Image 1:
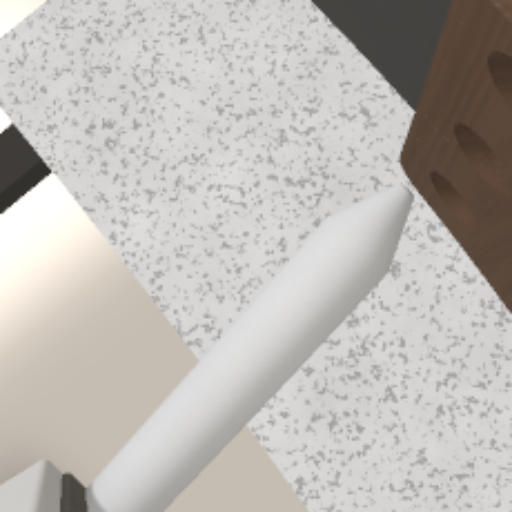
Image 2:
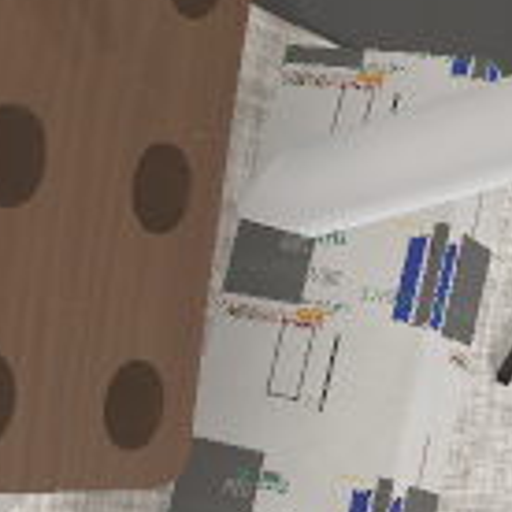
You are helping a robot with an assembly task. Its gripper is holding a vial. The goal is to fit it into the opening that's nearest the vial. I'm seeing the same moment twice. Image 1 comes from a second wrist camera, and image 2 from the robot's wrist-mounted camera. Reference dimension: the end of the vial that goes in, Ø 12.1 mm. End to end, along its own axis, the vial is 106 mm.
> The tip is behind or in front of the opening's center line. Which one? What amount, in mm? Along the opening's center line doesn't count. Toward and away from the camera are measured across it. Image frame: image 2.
2.9 mm behind

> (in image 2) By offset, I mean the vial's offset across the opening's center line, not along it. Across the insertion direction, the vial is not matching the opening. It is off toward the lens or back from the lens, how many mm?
Back from the lens, 2.9 mm.

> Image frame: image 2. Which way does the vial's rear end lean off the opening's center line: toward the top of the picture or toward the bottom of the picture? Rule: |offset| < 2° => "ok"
up

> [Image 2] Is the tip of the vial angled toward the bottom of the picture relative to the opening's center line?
yes

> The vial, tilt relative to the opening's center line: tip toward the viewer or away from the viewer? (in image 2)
away
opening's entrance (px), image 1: (482, 158)
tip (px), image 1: (406, 189)
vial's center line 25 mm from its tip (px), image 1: (296, 311)
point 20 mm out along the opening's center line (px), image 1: (379, 237)
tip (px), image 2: (245, 207)
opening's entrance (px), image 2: (162, 187)
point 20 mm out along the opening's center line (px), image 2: (279, 204)
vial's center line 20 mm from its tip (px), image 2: (356, 175)
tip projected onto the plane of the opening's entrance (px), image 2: (174, 197)
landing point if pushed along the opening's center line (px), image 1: (470, 141)

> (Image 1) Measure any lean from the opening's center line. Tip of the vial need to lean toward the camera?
No

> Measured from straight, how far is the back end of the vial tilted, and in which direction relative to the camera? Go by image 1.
16.3°, away from the camera

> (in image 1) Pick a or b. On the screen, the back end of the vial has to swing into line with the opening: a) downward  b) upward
b

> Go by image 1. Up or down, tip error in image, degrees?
Up 10.4°
